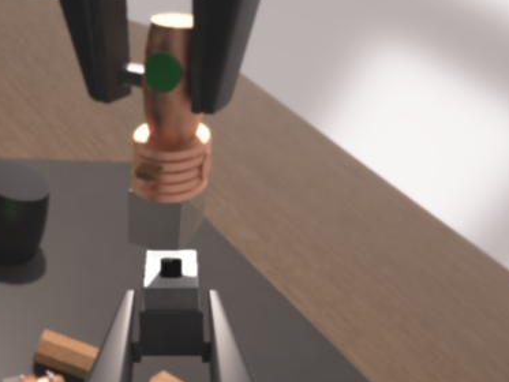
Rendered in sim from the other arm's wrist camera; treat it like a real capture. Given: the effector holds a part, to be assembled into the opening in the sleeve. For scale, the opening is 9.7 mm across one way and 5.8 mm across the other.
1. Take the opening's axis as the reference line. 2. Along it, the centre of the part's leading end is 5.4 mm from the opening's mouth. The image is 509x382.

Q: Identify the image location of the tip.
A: (166, 251)
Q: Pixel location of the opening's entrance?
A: (171, 267)
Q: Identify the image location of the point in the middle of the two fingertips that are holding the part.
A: (159, 103)
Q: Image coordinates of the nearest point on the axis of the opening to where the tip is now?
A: (170, 250)
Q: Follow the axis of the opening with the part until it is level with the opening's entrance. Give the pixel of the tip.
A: (166, 268)
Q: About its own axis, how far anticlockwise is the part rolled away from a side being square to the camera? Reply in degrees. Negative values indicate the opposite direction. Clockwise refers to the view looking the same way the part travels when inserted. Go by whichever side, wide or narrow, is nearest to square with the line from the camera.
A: -20.8
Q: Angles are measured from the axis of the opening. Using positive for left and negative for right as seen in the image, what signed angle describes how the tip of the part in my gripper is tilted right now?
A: 3.5°
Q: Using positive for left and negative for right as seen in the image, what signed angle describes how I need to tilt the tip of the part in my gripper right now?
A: -3.5°
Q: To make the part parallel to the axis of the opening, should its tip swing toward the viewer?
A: Yes
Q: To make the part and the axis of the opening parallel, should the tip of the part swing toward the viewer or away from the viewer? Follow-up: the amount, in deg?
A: Toward, 3.4 degrees
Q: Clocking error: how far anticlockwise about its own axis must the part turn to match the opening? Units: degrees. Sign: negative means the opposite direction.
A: 21.2
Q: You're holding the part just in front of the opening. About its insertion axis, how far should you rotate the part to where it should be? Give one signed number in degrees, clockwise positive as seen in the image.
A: -21.2°
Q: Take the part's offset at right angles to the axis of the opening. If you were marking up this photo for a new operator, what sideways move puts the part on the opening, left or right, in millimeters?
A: Right, 1 mm
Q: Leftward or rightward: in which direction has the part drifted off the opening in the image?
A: Leftward
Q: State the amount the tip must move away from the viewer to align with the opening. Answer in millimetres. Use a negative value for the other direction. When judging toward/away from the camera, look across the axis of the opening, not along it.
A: 0
